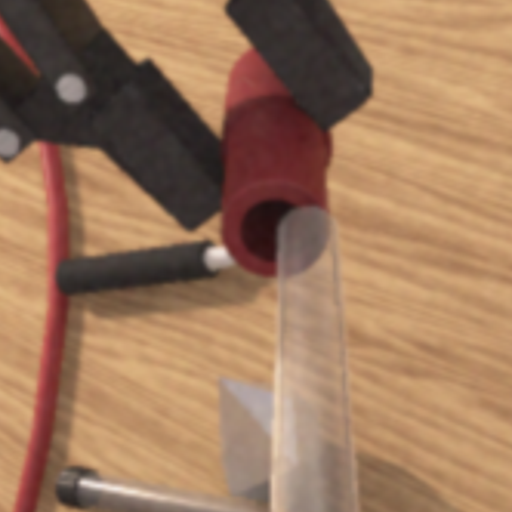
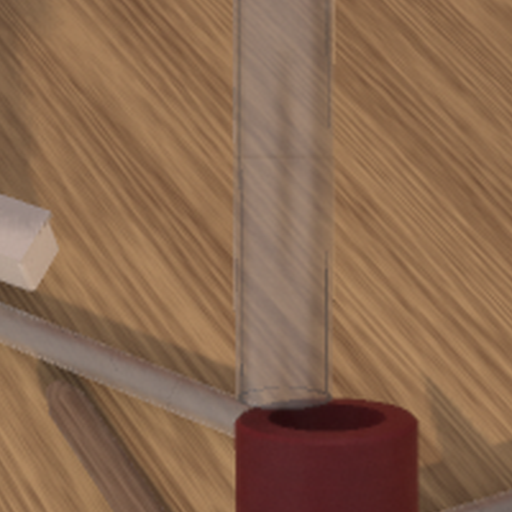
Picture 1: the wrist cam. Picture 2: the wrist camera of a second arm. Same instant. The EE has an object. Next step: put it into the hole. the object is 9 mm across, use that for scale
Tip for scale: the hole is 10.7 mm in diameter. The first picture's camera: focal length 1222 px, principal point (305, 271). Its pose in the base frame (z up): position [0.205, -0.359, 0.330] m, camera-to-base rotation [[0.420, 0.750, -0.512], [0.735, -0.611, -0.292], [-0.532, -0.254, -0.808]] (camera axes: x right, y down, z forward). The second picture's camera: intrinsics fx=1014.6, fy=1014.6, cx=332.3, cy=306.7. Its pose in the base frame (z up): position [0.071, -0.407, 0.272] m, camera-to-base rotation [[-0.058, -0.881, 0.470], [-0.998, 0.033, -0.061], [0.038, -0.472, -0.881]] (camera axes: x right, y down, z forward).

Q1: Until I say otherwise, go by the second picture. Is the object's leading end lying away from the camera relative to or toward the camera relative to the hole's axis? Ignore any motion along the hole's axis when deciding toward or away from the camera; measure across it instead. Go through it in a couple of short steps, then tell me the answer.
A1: The second picture: leading end at (284, 397), hole at (326, 416)
The first picture: leading end at (309, 233), hole at (275, 231)
Let g be the gap along the axis, d the offset away from the second picture's camera, and s the offset to the right in the second picture
s ≈ -3.9 mm
In the second picture it looks 1.8 mm out along the axis: 0.97 g + 0.23 d + 0.01 s = 1.8
In the first picture it looks 5.1 mm across the axis (right is positive): 0.67 d - 0.74 s = 5.1
Solving: g = 1.1 mm, d = 3.3 mm
Final answer: away

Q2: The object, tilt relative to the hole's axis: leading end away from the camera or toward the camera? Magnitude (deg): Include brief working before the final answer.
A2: If it were straight, the object would be seen about 78° from end-on
It's seen about 77° from end-on
Its rear end leans 78 - 77 = 1° toward the camera, so its leading end points away from the camera
Final answer: away, 1°
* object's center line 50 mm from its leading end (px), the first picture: (313, 434)
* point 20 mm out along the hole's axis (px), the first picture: (274, 297)
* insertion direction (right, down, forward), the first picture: [-0.01, -0.48, 0.88]
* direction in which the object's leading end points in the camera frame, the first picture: [-0.01, -0.48, 0.88]
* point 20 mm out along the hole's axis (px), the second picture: (326, 192)
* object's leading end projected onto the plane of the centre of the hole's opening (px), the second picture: (284, 408)
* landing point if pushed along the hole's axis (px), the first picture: (309, 230)
